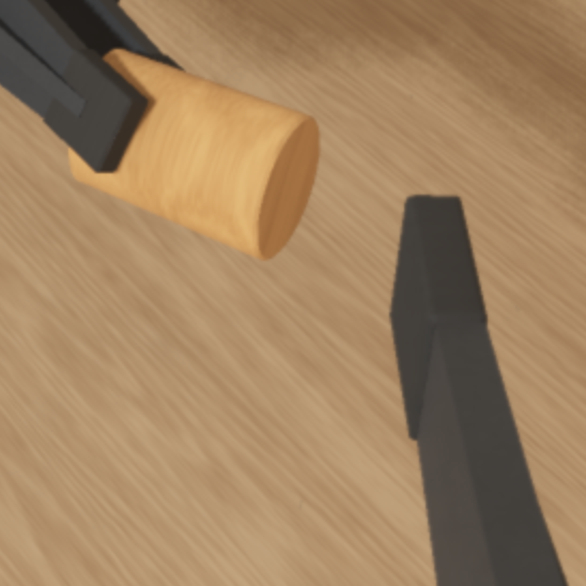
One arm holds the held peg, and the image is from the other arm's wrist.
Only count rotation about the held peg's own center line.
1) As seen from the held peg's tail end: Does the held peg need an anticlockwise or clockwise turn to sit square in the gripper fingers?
clockwise
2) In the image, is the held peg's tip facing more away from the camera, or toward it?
toward
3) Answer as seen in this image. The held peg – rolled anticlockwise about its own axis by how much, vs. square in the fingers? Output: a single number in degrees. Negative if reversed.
-7.9
